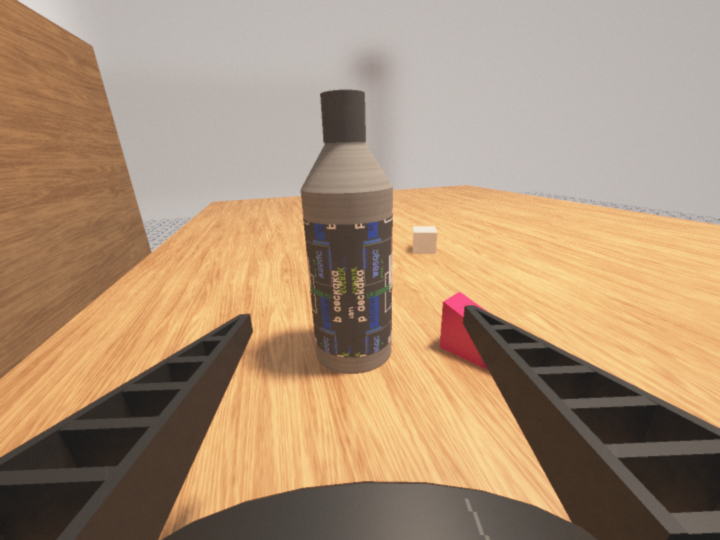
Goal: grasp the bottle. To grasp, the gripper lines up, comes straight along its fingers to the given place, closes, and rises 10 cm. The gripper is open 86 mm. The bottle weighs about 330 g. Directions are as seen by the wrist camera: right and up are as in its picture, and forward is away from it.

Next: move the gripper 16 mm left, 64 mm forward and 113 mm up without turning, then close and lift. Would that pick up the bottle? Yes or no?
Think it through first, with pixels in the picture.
Open fingertips: [261, 120] and [401, 116]
Their height above the table: 174 mm
Way in: clear.
The fingers overlap it by 6 mm from their tips.
They only catch its edge, so the first finger pushes it aside.
Answer: No

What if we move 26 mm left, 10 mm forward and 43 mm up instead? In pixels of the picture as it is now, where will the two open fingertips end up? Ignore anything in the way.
[201, 220] and [397, 213]

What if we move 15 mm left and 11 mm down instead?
[214, 349] and [426, 340]
